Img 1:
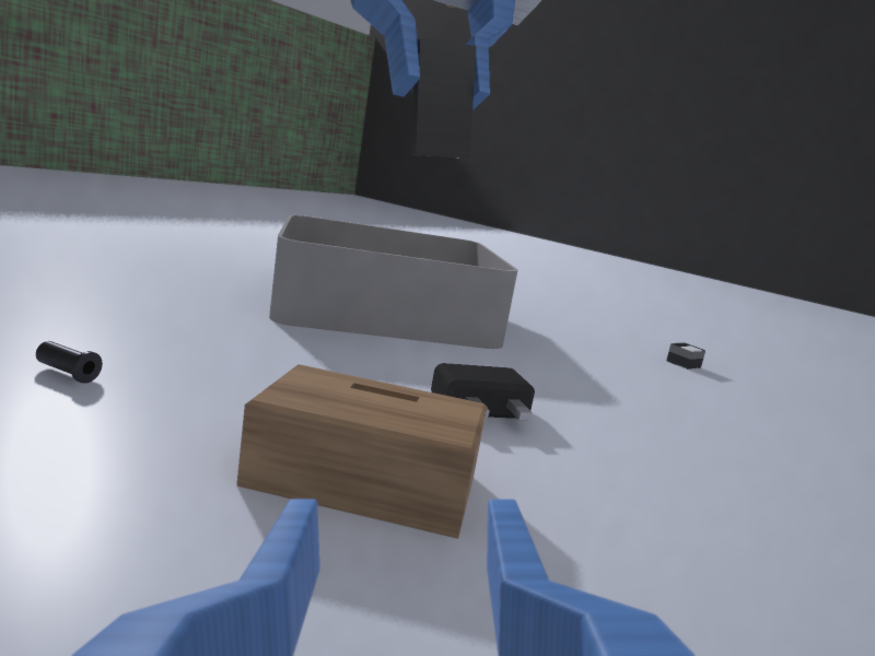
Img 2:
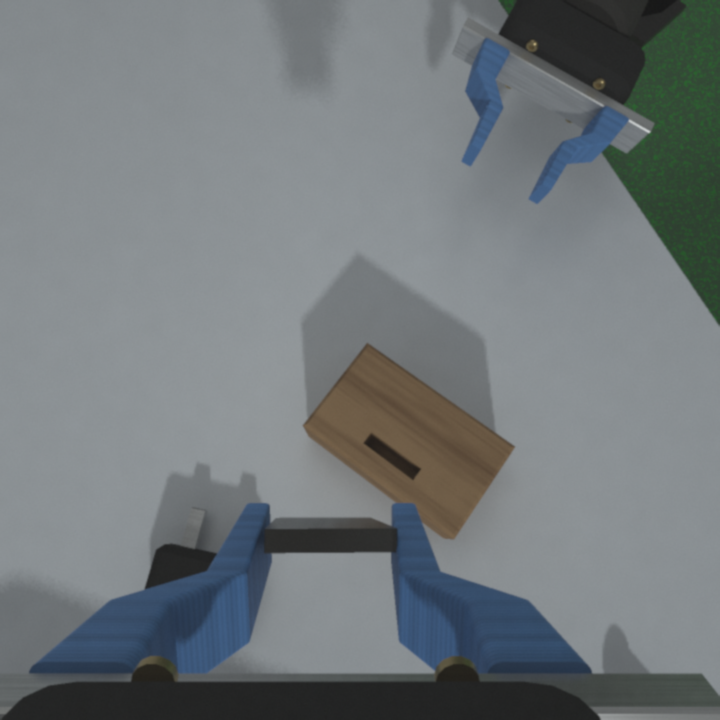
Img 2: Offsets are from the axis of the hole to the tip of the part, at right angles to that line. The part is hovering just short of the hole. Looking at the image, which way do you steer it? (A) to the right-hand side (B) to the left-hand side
A
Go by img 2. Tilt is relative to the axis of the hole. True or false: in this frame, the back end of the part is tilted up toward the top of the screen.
False
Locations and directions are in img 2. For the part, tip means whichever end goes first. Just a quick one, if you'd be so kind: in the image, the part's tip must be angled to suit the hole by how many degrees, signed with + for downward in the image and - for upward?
+3.8°
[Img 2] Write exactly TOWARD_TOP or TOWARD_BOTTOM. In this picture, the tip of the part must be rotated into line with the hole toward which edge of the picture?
TOWARD_BOTTOM
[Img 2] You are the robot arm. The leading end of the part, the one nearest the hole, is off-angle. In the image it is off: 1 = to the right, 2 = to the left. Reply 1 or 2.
2
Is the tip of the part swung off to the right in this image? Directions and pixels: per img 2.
No.
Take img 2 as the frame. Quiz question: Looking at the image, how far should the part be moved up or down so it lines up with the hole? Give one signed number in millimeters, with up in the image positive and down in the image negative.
+29 mm
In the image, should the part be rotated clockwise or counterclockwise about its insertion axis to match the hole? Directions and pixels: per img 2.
clockwise
